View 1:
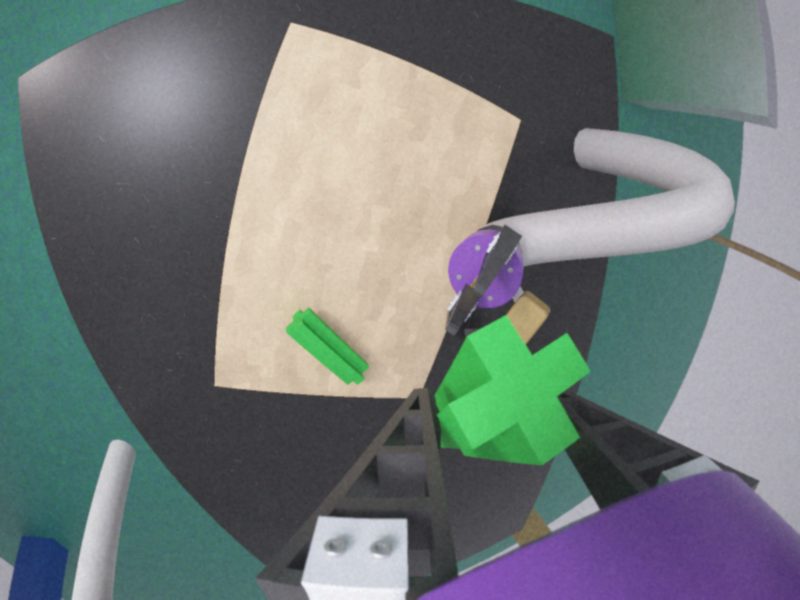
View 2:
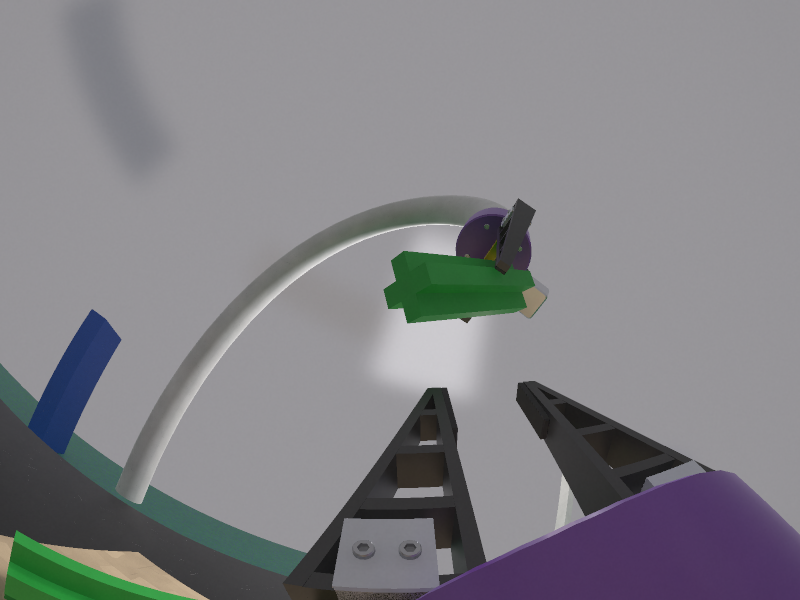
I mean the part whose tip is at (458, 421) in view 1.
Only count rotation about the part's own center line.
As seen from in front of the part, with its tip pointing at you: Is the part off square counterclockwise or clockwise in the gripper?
clockwise

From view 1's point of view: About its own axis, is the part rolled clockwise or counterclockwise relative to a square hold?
counterclockwise
